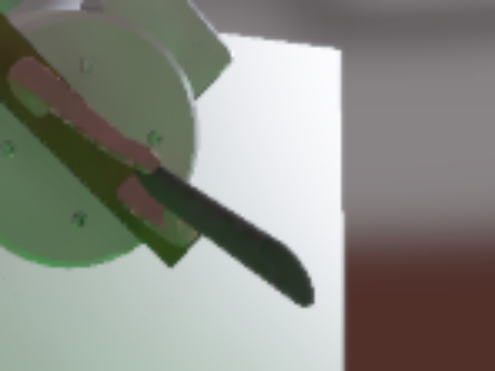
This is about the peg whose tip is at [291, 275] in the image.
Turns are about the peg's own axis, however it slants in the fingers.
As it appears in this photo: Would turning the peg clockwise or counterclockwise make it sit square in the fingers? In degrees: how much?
7 deg counterclockwise
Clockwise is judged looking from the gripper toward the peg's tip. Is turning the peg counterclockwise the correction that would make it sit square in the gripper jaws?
No
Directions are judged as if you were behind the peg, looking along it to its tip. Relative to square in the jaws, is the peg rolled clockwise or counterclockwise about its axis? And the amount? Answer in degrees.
7 deg counterclockwise
